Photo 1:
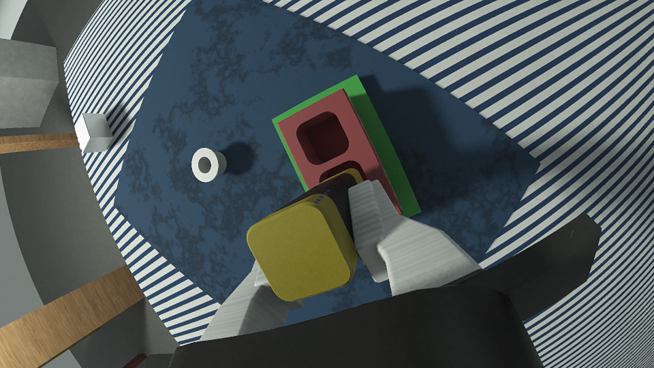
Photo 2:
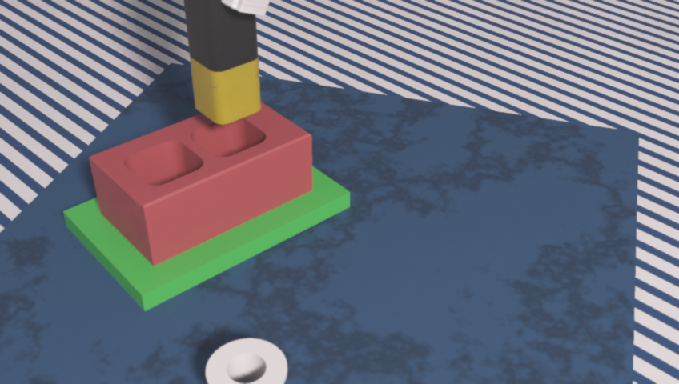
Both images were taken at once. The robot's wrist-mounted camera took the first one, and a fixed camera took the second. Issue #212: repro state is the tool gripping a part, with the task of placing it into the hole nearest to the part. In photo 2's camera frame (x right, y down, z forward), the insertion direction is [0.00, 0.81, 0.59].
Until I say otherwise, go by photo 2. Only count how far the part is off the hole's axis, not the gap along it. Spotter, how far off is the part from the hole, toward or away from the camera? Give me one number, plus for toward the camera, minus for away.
-1.9 mm

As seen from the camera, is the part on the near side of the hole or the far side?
far

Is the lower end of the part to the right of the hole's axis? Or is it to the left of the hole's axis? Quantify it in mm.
right, 0.9 mm

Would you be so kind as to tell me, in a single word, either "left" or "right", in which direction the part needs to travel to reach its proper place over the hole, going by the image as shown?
left

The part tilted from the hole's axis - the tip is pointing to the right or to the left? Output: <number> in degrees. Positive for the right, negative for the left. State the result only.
0

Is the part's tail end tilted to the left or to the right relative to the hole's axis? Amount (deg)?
0 degrees

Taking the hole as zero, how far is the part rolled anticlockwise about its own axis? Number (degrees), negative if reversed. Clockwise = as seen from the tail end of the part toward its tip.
0

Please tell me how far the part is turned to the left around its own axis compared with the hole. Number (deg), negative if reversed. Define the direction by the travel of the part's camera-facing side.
0
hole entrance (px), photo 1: (345, 187)
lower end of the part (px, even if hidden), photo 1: (346, 192)
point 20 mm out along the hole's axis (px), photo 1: (340, 193)
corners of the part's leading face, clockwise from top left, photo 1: (320, 183), (355, 167), (371, 202), (337, 217)
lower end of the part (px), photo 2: (228, 108)
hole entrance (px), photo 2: (228, 136)
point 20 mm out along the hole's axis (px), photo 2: (224, 91)
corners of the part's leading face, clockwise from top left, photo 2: (193, 106), (234, 91), (262, 110), (221, 126)
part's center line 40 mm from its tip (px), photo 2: (220, 13)
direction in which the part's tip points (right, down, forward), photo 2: [-0.01, 0.80, 0.59]
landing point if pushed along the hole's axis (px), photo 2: (230, 133)
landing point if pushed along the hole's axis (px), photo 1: (348, 189)

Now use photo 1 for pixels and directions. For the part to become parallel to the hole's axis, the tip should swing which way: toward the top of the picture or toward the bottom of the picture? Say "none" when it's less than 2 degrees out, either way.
none
